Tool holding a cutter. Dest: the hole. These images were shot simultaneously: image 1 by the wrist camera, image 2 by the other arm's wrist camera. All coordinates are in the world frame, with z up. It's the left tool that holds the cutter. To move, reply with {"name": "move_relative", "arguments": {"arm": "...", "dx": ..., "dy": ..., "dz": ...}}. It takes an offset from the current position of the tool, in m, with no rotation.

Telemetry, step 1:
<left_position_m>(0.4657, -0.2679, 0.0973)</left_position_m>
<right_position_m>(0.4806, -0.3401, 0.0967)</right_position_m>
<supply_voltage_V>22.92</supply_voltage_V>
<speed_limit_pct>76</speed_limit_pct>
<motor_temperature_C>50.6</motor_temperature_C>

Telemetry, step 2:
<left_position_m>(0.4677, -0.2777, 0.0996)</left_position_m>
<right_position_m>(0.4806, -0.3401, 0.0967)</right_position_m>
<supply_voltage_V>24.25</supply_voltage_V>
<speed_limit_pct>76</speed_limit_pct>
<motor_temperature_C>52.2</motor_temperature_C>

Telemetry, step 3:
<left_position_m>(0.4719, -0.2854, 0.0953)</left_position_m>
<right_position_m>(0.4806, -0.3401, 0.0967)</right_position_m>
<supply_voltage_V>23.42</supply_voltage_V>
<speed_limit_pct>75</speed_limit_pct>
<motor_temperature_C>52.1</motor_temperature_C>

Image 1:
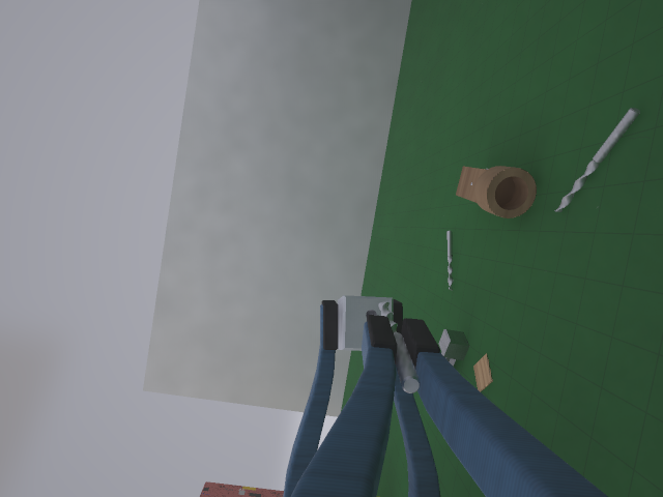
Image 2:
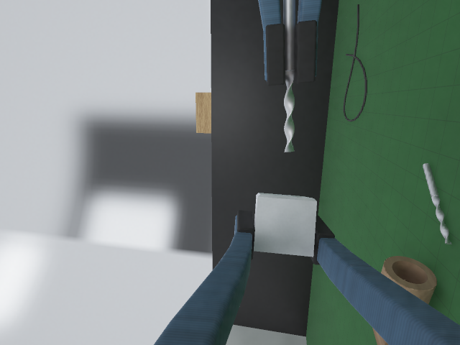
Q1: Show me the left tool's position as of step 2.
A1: (0.4677, -0.2777, 0.0996)
